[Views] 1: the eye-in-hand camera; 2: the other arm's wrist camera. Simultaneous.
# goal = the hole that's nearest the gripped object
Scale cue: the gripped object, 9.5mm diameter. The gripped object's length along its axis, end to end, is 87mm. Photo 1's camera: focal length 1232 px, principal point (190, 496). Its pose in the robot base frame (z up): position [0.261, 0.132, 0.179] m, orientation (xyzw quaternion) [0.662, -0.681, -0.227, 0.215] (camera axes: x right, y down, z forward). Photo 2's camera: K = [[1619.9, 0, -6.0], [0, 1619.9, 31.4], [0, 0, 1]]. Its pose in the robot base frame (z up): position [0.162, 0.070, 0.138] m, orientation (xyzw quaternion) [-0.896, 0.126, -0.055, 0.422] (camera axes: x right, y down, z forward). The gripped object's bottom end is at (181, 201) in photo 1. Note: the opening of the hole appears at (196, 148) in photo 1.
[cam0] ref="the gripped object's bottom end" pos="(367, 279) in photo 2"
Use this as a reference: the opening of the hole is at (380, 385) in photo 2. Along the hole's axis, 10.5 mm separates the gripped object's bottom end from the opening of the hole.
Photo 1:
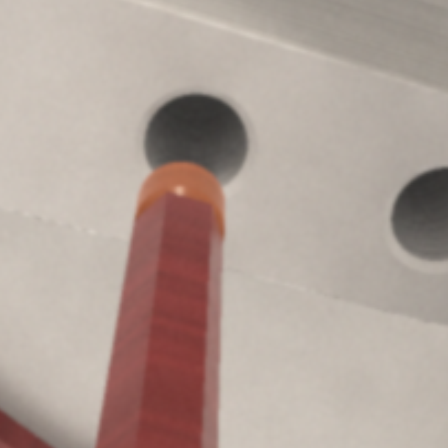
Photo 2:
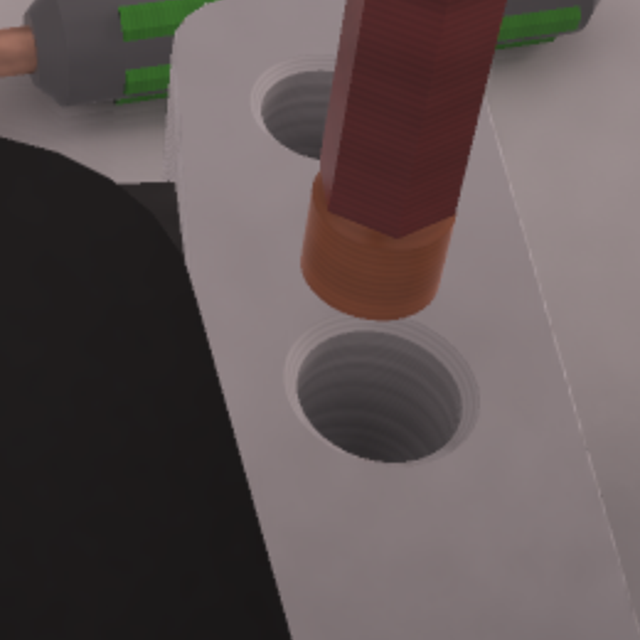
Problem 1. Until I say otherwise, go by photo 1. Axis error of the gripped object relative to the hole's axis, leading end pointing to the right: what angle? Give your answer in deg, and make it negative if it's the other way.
1
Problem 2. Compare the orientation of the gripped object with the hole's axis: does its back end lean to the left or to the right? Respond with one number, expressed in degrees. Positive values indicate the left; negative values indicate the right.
1
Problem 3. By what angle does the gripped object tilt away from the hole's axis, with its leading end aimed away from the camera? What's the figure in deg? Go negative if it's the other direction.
1
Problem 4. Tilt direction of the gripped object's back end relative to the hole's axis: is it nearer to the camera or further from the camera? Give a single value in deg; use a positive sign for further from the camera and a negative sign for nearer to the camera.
-1
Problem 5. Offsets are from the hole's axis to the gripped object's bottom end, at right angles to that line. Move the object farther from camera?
No
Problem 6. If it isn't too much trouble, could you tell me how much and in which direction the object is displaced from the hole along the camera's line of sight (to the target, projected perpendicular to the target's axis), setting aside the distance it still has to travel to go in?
2.0 mm away from the camera
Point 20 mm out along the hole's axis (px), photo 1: (195, 220)
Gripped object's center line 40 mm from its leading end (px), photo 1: (163, 390)
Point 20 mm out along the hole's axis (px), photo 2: (424, 192)
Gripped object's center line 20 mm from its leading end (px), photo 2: (412, 55)
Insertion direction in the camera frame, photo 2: [0.01, 0.77, 0.64]
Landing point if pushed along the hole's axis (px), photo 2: (347, 374)
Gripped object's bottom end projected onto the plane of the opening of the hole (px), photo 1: (182, 165)
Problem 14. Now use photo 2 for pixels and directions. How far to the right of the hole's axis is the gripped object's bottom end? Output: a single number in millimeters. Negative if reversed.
-2.4
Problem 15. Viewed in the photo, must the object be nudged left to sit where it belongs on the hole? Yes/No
No
